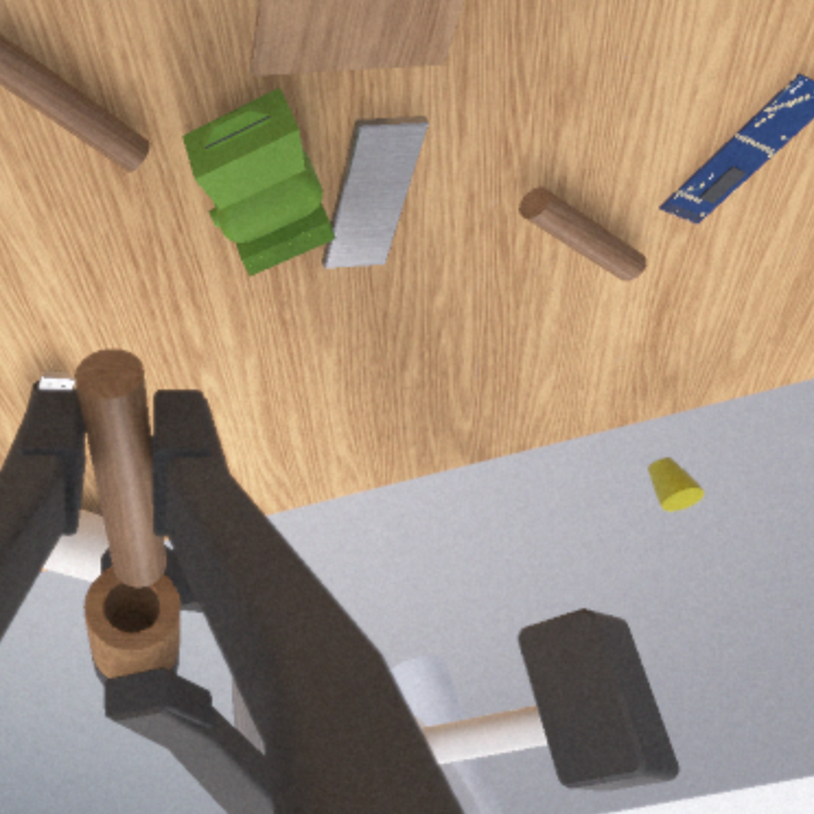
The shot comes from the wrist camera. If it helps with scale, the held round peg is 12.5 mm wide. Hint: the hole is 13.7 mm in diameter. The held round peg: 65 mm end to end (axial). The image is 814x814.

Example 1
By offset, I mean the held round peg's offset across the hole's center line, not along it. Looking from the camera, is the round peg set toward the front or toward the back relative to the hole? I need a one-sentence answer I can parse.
It is set toward the back.
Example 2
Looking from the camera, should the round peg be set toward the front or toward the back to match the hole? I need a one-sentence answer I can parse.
It should be set toward the front.
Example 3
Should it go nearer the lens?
Yes
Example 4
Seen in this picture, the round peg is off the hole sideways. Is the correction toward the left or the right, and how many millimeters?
Toward the left, 3 mm
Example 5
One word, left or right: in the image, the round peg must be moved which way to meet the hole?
left
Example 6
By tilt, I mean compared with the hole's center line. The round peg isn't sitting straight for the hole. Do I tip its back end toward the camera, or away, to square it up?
Toward
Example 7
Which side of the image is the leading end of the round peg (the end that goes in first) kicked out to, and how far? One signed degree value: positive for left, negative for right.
-2.9°
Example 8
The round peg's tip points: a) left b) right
b
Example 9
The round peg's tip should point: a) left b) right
a
